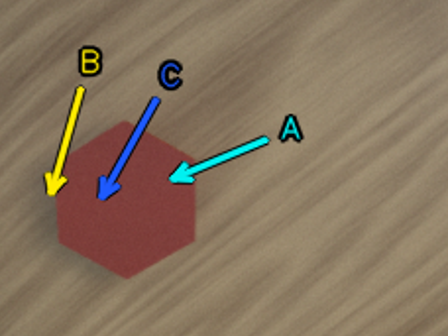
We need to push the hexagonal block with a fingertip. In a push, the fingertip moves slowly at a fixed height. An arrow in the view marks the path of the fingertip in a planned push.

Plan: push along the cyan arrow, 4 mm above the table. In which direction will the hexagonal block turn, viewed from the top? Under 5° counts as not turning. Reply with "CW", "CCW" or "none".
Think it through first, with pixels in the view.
The push goes from (265, 140) to (173, 178).
In the view, it goes mostly left.
The center of mass is at (126, 199).
The push's line passes through the center of mass.
Pushing left, through the center of mass, slides it with almost no turn.
Answer: none
